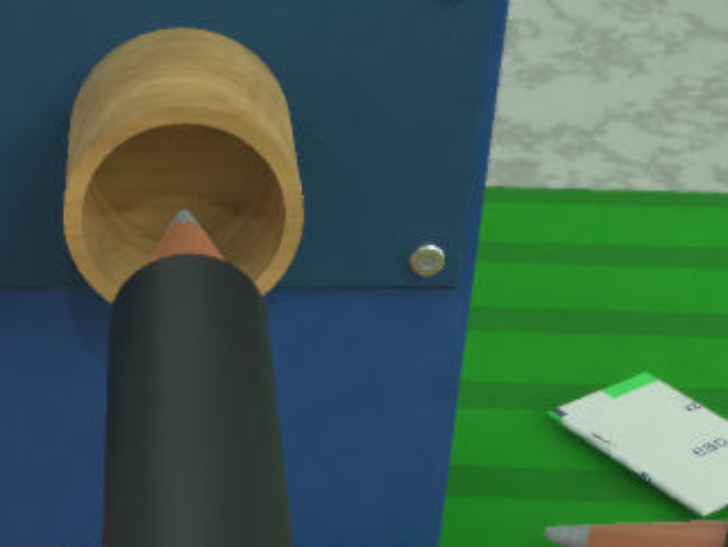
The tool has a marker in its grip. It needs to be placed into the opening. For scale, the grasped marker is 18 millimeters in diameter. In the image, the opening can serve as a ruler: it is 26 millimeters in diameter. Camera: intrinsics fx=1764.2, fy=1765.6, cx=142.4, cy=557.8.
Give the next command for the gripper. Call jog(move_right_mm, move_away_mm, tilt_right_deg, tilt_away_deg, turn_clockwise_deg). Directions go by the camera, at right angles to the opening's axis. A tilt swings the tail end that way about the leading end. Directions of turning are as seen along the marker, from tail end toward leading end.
jog(-0.1, 1.9, 0, 0, 0)
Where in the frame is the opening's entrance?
(183, 219)
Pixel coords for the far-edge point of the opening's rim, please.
(187, 308)
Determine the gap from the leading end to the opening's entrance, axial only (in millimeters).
2.8 mm
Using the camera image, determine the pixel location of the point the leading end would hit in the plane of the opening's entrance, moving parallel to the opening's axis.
(183, 205)
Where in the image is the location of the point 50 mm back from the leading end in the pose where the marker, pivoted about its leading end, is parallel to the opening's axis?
(192, 439)
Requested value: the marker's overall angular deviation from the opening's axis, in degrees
0°
